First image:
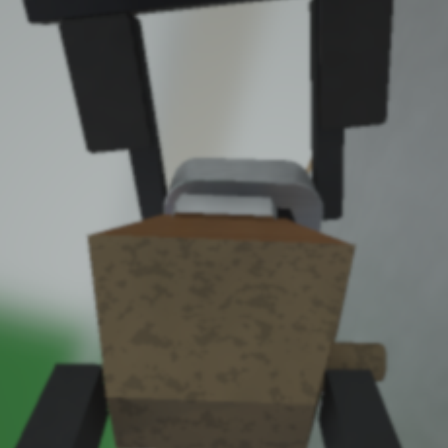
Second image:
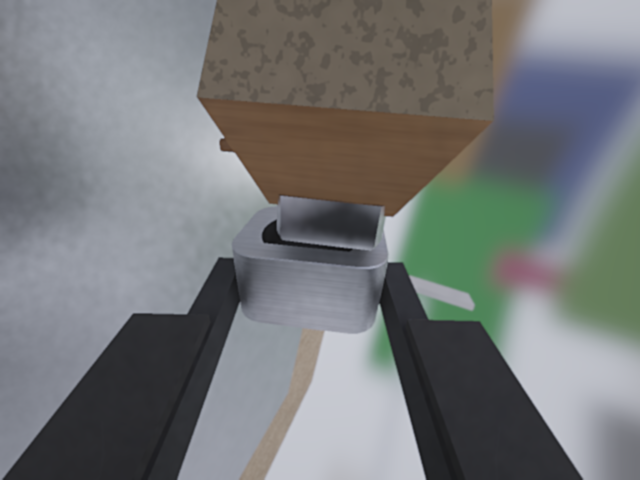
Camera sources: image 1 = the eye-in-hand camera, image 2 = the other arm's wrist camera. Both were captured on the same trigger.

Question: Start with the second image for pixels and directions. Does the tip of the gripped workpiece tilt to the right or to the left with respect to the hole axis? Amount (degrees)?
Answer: 2° left
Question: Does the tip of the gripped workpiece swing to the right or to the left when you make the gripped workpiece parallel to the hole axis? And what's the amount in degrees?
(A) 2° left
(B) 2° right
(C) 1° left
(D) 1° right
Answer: B
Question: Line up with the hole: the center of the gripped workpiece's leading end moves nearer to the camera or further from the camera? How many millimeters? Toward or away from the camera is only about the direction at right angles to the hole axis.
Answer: 5.5 mm further
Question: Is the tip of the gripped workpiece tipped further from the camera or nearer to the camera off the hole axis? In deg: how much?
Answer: 6° nearer
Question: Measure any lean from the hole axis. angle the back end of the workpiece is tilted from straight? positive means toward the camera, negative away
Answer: -6°
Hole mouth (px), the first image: (245, 235)
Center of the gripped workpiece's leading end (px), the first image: (225, 222)
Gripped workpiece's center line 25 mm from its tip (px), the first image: (221, 270)
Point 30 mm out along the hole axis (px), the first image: (248, 283)
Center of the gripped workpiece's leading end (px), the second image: (328, 233)
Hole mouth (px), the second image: (310, 233)
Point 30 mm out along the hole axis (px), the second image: (313, 128)
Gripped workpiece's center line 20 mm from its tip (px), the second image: (336, 160)
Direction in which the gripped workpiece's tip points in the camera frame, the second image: [-0.08, 0.91, 0.41]
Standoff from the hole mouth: 3.2 mm
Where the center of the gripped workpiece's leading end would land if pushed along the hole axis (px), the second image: (328, 243)
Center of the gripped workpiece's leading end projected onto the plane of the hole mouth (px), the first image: (225, 218)
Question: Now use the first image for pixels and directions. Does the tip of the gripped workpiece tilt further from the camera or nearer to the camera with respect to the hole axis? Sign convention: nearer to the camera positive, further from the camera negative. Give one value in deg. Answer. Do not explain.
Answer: +6
